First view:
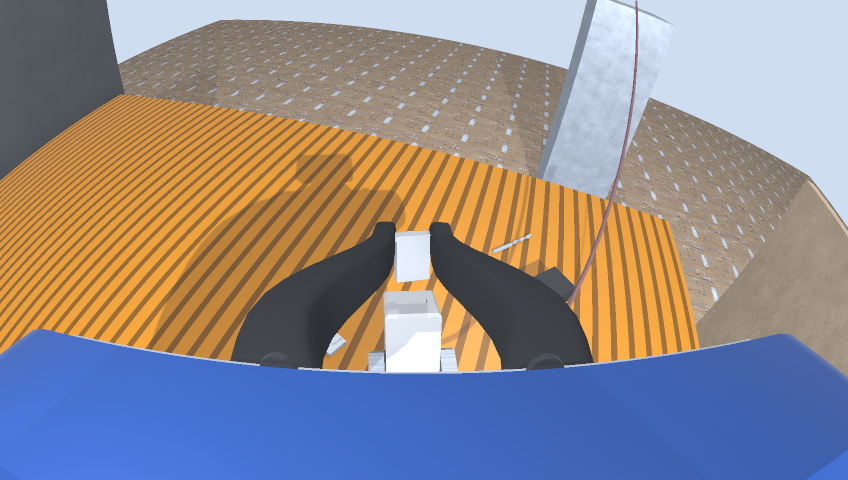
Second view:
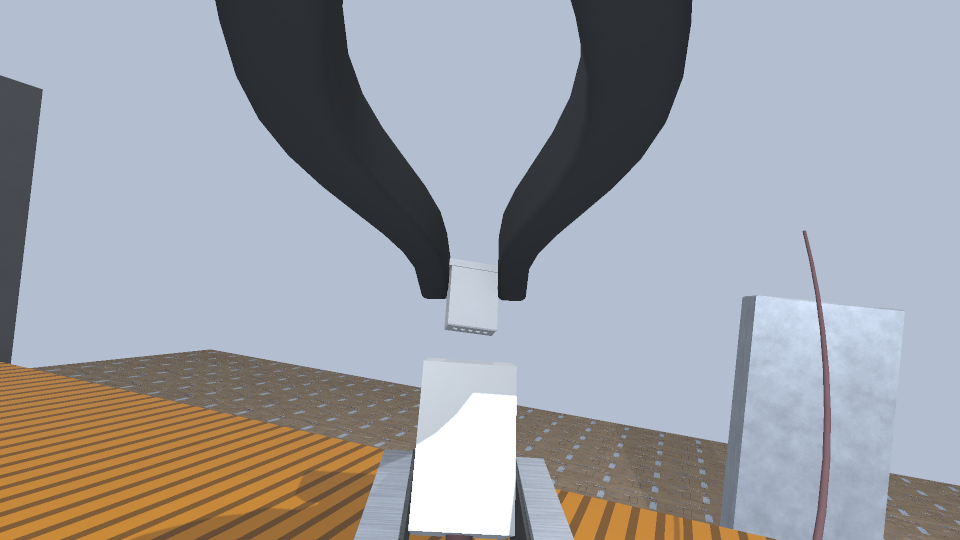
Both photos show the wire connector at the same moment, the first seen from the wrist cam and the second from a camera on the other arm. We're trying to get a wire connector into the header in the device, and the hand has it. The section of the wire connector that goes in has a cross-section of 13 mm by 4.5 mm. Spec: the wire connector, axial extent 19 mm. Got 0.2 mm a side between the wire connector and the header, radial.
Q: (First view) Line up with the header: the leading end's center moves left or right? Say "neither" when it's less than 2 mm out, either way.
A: neither

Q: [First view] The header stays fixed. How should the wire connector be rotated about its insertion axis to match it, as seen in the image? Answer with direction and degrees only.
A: clockwise 11 degrees

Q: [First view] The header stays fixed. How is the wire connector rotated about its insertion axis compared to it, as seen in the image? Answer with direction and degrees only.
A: counterclockwise 11 degrees

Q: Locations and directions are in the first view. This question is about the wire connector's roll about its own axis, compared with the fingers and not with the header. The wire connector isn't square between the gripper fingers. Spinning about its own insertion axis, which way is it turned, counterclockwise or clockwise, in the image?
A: counterclockwise

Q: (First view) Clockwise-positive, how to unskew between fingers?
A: +16°

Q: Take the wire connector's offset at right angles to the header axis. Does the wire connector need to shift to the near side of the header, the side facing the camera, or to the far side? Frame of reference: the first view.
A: far

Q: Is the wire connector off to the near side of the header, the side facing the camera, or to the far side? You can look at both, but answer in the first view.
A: near
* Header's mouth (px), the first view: (410,301)
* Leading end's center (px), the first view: (411,279)
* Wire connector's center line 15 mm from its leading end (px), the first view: (412,243)
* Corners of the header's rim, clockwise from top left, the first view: (394,298), (426,297), (427,303), (394,304)
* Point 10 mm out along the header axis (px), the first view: (411,278)
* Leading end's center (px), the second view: (470,330)
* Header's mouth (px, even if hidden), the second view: (467,373)
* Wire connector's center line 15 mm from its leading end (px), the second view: (473,278)
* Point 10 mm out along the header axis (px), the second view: (469,336)
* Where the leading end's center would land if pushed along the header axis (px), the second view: (468,370)
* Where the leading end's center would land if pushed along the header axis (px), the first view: (411,303)
